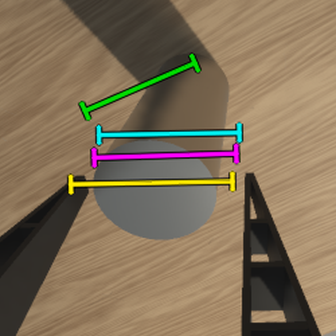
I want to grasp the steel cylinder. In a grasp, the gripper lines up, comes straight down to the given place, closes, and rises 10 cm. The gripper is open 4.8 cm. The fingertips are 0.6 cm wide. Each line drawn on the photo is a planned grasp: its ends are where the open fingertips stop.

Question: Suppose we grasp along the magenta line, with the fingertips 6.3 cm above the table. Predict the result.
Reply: It's held firmly, and lifts cleanly.
